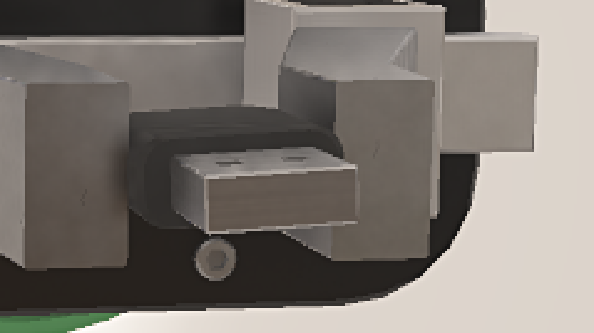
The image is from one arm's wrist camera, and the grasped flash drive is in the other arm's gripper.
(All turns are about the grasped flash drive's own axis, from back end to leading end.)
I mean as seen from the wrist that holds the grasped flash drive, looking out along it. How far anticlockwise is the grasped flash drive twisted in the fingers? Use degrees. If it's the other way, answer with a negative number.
-3
